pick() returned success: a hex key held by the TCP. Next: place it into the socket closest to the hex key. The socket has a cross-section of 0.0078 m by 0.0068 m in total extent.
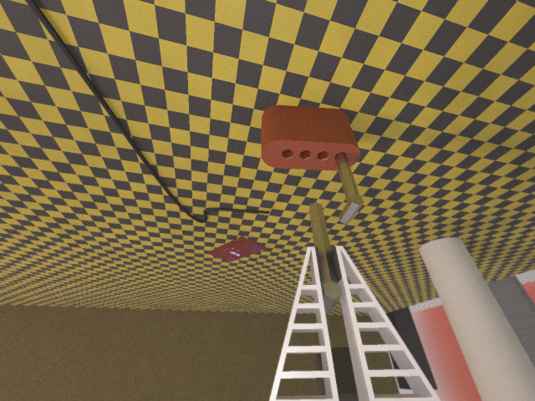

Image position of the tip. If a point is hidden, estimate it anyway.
(315,206)

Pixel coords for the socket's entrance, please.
(305,155)

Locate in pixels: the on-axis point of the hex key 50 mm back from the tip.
(331,300)

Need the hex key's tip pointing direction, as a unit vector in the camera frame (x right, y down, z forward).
[0.01, -0.74, 0.67]

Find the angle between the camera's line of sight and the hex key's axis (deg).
50°

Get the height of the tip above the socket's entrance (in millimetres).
40.9 mm

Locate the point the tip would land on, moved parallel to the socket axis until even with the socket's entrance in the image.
(306,155)

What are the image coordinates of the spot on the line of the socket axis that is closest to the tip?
(314,206)

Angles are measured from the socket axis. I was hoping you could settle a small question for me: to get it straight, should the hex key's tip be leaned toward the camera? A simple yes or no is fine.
Yes

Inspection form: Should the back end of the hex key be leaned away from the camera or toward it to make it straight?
The back end should be leaned 6° away from the camera.

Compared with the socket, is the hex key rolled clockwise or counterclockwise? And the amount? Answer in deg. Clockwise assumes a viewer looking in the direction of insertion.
Unclear from this view: somewhere between 6° clockwise and 22° counterclockwise. I'd look again from closer, or from another side.

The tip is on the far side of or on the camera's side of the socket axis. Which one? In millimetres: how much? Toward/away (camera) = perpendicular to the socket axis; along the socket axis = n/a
Far side, 0.2 mm

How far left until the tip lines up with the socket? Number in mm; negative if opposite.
0.6

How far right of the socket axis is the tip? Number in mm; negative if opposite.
0.6
